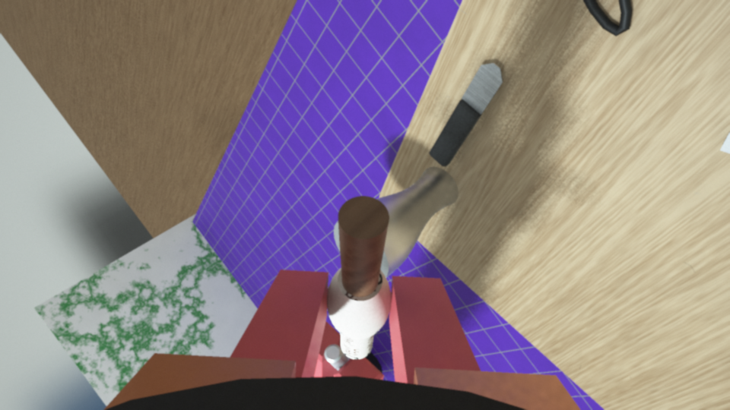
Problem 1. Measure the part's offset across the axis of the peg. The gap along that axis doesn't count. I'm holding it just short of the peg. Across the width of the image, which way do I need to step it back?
To the left.
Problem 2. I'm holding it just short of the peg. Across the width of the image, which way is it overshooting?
To the right.
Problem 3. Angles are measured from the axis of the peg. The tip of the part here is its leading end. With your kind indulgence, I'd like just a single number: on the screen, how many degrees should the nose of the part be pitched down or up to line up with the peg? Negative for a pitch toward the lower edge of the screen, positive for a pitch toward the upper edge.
+6°
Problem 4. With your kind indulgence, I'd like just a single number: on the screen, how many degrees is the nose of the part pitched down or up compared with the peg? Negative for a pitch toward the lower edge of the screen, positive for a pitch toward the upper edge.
-6°
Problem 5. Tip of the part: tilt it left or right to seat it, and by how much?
Right by 10°
